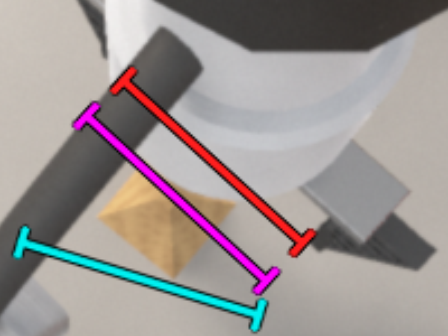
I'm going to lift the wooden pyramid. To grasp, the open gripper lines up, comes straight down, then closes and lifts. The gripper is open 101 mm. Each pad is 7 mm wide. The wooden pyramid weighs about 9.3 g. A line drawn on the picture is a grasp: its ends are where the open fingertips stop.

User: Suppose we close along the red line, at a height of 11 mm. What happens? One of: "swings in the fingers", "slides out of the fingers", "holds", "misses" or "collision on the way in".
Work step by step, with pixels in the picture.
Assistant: Open fingertips: (123, 80) and (302, 242)
Way in: clear.
Between the pads: nothing. They close 10 mm to the side of it.
Answer: misses
